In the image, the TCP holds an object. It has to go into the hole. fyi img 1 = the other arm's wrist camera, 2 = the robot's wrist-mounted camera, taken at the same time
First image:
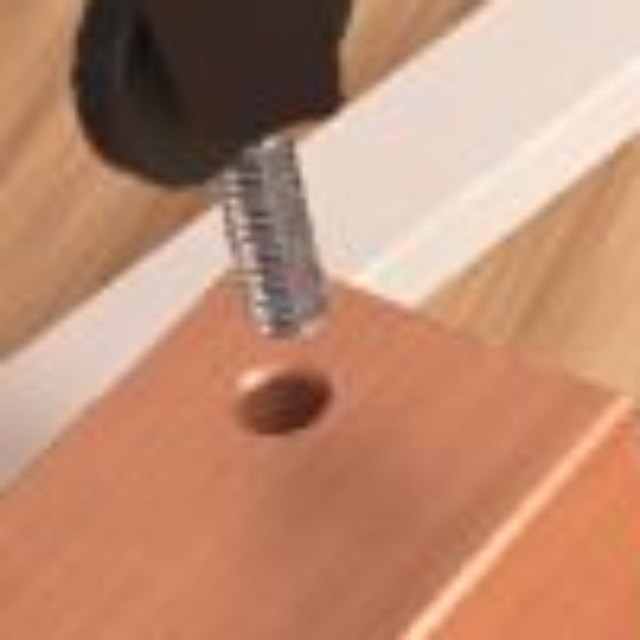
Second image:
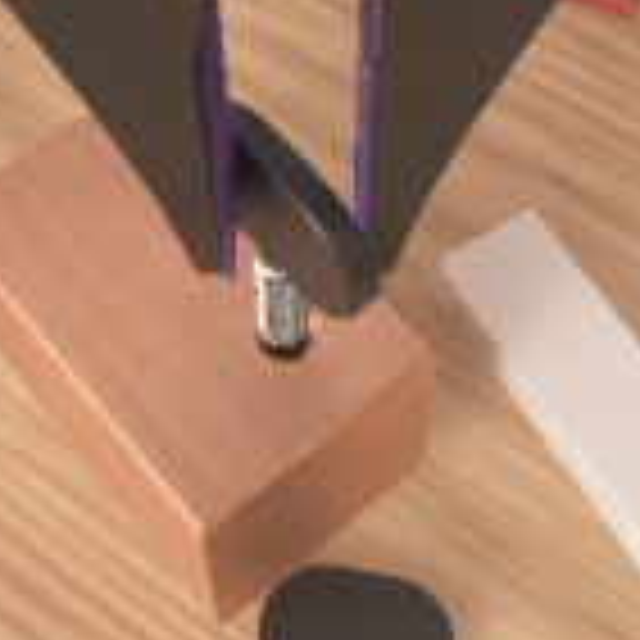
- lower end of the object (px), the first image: (288, 313)
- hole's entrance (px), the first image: (280, 398)
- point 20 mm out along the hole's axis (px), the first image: (218, 188)
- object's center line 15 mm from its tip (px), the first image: (249, 144)
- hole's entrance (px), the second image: (286, 334)
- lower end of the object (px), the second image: (283, 320)
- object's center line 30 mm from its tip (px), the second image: (284, 184)
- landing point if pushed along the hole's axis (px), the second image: (284, 351)
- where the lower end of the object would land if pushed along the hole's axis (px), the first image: (311, 391)
